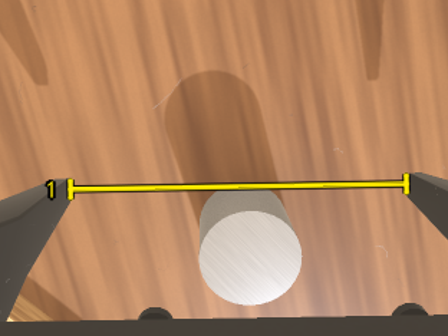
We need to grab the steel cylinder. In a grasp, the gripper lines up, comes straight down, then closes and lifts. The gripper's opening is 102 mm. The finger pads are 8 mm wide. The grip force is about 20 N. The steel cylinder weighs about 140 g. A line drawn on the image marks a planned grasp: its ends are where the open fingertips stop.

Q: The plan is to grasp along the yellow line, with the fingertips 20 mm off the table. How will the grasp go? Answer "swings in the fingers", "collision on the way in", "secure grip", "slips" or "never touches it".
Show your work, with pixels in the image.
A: Open fingertips: [70, 189] and [406, 183]
Way in: clear.
Between the pads: nothing. They close 2 mm to the side of it.
Answer: never touches it
